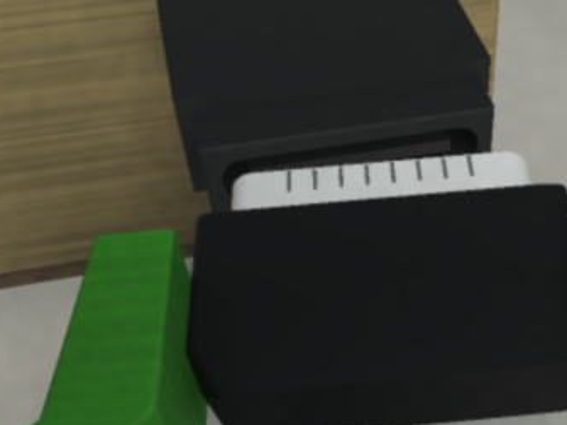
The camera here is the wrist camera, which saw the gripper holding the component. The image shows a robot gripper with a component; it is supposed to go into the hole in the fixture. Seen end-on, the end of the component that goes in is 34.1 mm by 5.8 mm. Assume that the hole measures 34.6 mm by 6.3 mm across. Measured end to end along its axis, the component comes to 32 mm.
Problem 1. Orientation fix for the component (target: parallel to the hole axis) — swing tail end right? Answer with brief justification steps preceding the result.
Leading end at [380, 181]
30 mm back along its center line: [400, 384]
If it were straight, that would be at [451, 369]
The difference has a component of 53.3 px left
At about 10.33 px/mm, that's 53.3 / 10.33 = 5.2 mm
Its tail end leans asin(5.2 / 30) = 10° that way, so its leading end points right
Answer: Yes
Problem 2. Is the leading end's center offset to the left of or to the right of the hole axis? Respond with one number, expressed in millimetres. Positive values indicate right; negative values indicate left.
2.4
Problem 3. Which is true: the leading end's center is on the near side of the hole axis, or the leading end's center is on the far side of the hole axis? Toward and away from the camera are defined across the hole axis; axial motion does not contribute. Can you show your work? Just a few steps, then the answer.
Leading end at [380, 181], hole at [353, 163]
Gap along the axis ≈ 14.9 mm
Pushed straight in, it lands at [353, 109]
Its miss has a component of 50.5 px to the near side
Scale that way ≈ 6.54 px/mm
Offset = 50.5 / 6.54 = 7.7 mm
Answer: Near side
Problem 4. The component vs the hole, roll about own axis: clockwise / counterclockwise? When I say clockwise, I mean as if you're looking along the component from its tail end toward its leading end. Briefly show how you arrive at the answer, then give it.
Across its leading end, its midline runs from [235, 193] to [524, 168]
Matched to the hole, that would run from [234, 188] to [523, 174]
So it's rolled about 3° counterclockwise
Answer: Counterclockwise
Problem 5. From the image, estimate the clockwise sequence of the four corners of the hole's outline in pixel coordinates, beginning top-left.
[220, 162], [477, 124], [475, 164], [228, 202]
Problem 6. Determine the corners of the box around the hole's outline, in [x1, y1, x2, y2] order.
[220, 124, 477, 202]
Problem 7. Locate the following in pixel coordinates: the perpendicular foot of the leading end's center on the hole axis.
[379, 235]
